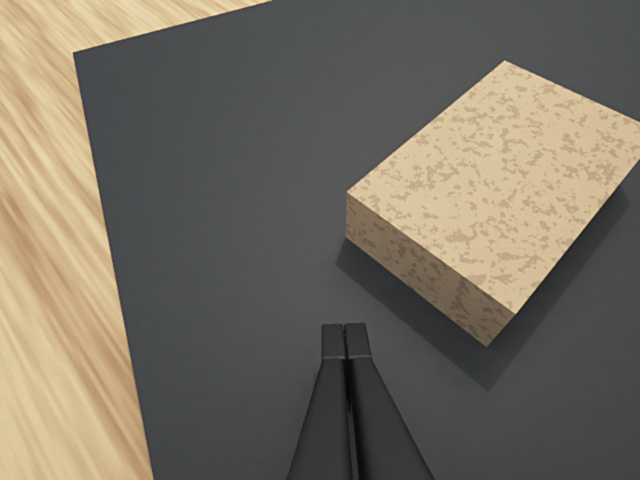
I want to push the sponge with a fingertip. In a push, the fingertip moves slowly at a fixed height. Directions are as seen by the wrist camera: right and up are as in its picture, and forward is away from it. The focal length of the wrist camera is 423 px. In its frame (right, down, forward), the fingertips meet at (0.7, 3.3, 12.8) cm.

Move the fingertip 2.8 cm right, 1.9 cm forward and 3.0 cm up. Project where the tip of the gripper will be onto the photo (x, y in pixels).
(422, 247)

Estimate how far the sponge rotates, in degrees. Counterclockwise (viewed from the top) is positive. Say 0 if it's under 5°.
0

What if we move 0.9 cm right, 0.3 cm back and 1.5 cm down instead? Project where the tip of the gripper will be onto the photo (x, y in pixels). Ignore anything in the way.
(375, 401)

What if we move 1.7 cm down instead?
(344, 405)
